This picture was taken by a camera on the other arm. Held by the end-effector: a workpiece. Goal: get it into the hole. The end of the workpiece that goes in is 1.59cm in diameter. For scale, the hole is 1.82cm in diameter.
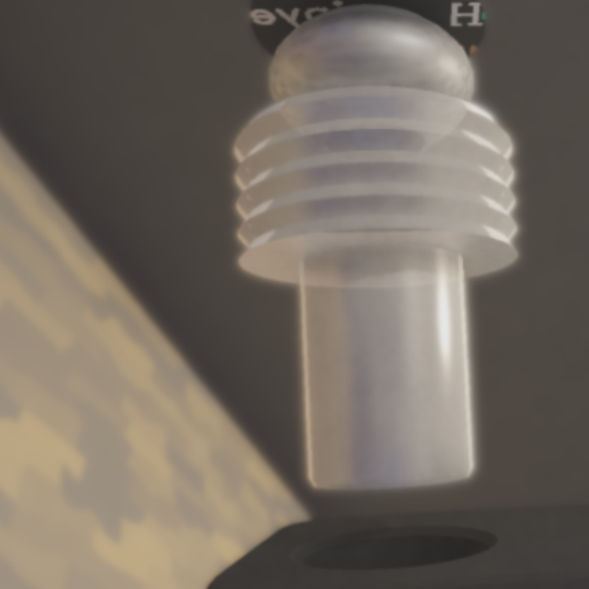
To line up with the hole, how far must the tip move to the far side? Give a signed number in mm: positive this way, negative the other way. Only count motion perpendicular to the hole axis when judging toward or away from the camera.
0
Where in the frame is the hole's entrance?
(395, 544)
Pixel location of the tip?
(392, 479)
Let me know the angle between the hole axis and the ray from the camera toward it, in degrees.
79
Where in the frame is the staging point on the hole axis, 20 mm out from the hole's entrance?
(385, 339)
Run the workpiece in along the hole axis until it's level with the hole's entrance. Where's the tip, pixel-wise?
(395, 544)
